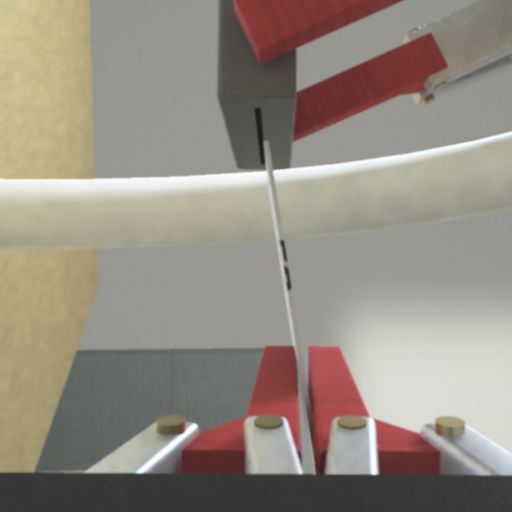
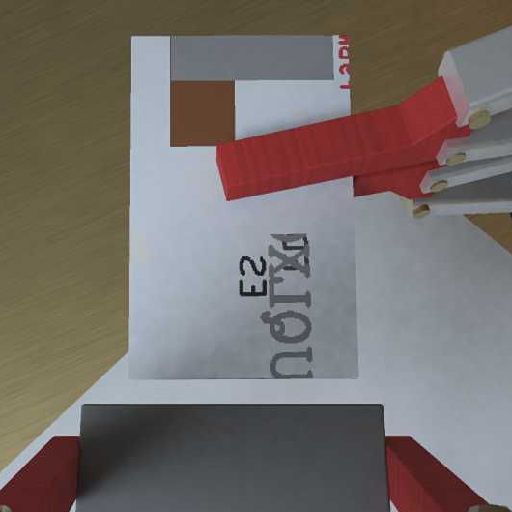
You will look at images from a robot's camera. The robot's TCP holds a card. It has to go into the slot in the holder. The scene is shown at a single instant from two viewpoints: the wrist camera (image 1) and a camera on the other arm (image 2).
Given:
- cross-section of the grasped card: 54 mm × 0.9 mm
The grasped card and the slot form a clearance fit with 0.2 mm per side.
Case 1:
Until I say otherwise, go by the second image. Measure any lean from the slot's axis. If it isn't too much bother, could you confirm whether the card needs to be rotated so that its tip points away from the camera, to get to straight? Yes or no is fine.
No

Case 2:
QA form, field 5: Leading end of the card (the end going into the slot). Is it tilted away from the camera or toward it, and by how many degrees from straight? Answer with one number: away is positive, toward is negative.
9°

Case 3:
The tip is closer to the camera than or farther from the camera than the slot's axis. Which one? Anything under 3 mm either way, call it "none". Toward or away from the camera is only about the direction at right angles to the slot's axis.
none

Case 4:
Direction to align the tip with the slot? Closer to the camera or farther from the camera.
farther

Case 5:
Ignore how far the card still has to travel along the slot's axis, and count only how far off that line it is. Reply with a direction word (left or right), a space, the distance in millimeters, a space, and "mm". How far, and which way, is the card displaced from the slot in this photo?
right 2.9 mm

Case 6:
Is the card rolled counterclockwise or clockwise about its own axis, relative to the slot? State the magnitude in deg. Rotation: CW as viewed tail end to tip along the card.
0°

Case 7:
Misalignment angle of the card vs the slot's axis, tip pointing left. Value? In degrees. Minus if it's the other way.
0

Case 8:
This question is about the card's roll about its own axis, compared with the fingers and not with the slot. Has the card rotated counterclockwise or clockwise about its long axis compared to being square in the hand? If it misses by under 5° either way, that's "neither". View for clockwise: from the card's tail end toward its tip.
neither
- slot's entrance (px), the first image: (260, 140)
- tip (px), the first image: (268, 167)
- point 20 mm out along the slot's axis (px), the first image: (259, 224)
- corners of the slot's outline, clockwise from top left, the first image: (254, 108), (260, 109), (265, 163), (260, 163)
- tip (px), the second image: (243, 379)
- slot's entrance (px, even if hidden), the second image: (231, 409)
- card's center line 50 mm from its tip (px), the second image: (241, 174)
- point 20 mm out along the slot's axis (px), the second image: (231, 328)
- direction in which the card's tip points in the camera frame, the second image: [0.01, 0.99, -0.13]
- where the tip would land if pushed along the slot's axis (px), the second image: (244, 408)
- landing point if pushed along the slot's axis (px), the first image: (268, 137)

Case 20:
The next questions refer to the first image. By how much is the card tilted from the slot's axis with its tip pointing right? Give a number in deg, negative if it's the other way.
-9
